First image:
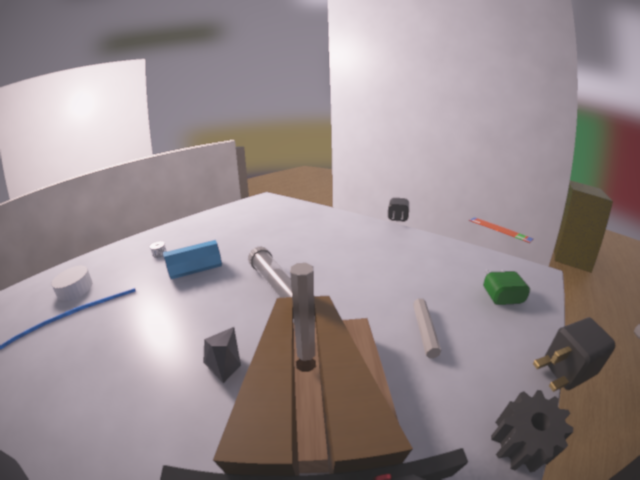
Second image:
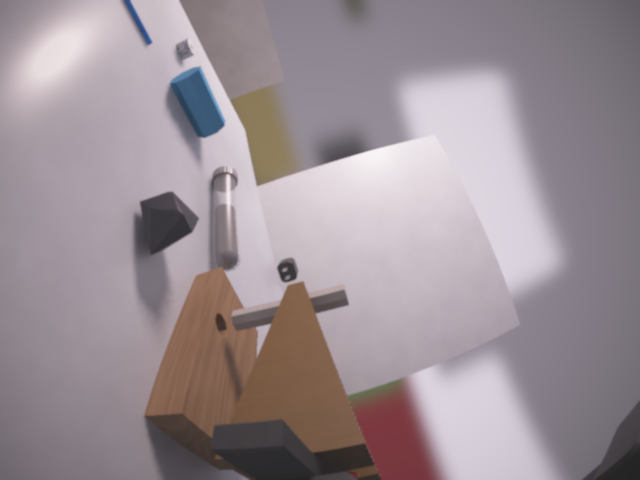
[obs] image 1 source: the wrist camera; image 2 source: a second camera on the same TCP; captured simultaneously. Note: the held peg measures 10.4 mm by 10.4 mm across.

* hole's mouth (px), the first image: (305, 364)
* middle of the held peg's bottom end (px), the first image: (306, 353)
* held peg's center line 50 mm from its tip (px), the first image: (302, 282)
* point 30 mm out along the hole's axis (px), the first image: (302, 326)
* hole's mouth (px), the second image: (221, 324)
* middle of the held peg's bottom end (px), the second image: (235, 320)
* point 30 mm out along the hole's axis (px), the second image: (275, 310)
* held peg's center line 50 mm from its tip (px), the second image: (330, 298)
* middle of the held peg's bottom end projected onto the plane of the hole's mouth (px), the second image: (222, 324)
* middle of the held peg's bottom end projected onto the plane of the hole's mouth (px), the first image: (306, 362)

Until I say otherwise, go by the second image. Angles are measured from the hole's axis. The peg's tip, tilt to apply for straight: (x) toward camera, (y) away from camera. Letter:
x

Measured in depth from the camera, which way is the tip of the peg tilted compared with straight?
Away from the camera

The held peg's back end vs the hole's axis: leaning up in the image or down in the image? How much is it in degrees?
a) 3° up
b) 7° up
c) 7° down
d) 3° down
d

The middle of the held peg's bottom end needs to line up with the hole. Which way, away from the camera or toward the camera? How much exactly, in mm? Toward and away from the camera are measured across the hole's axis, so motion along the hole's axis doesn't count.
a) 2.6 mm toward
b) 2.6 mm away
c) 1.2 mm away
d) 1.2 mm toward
d

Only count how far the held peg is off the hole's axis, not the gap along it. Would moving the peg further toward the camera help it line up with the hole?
Yes
